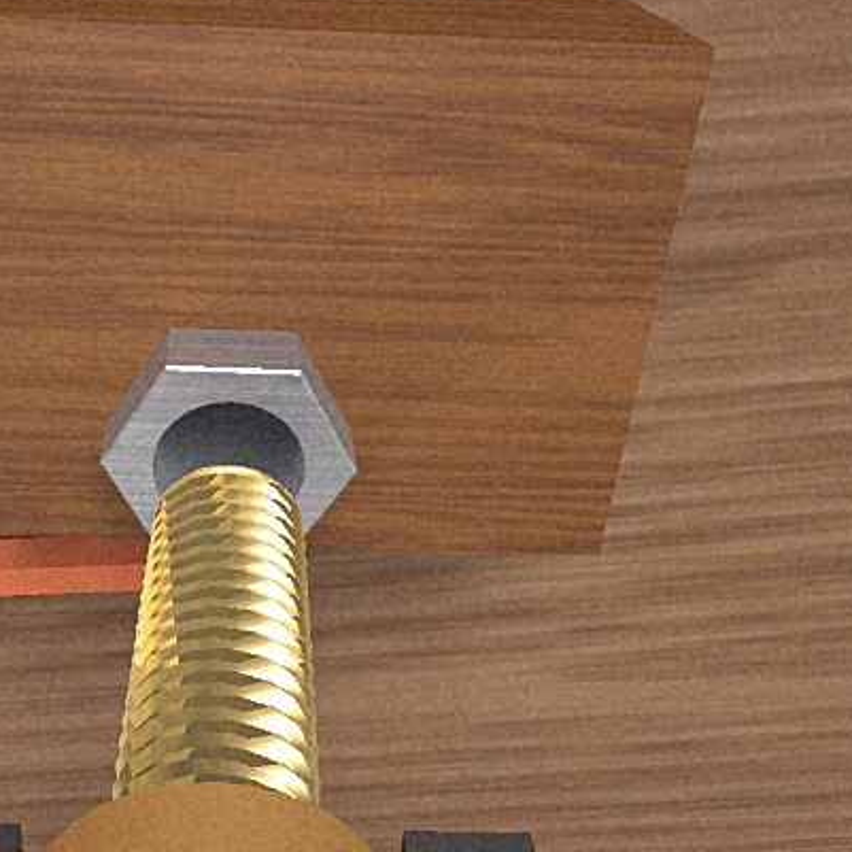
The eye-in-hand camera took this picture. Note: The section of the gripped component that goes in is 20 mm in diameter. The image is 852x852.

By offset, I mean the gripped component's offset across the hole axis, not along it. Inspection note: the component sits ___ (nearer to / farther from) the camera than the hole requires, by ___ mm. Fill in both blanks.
Farther from, 1.3 mm
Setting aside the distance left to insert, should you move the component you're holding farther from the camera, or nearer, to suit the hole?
Nearer
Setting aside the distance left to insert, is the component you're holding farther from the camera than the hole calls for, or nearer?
Farther
